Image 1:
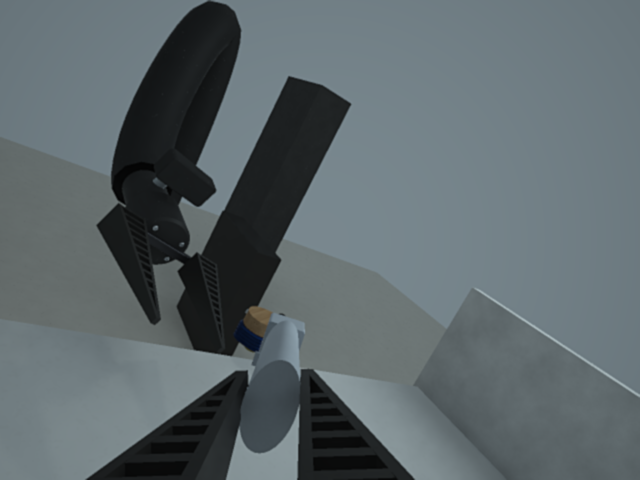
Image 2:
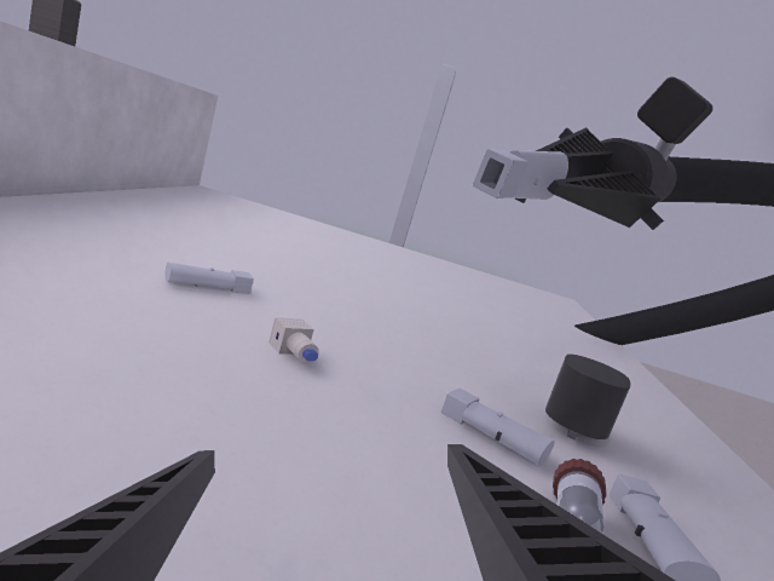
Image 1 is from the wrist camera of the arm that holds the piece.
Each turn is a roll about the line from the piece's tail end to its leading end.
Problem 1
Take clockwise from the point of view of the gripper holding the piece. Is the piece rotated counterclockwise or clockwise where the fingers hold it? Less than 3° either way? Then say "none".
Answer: clockwise
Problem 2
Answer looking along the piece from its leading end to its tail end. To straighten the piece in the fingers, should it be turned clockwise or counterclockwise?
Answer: clockwise
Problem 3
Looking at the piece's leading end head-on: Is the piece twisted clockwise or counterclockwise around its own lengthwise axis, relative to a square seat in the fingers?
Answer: counterclockwise
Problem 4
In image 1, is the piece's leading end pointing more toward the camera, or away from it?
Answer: away
